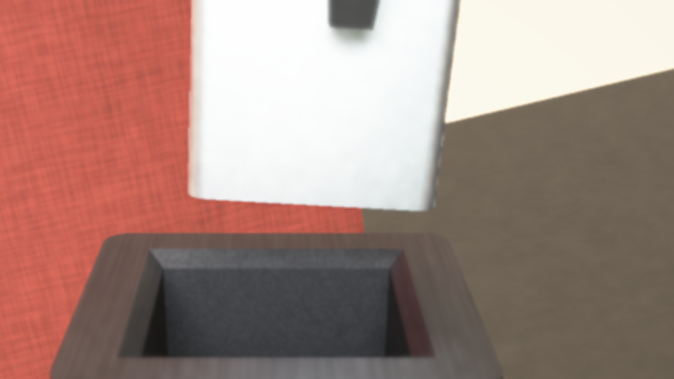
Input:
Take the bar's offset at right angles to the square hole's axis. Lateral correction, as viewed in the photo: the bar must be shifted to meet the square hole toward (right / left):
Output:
Left
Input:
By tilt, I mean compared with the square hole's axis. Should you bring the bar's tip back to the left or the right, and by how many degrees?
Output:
The right, 3°
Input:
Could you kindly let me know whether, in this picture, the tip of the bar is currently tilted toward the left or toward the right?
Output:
The tip is tilted toward the left.
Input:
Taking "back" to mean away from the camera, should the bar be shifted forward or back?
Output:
forward
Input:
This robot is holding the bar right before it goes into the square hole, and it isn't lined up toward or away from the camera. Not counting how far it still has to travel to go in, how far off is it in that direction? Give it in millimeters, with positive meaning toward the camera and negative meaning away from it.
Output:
-17.3 mm
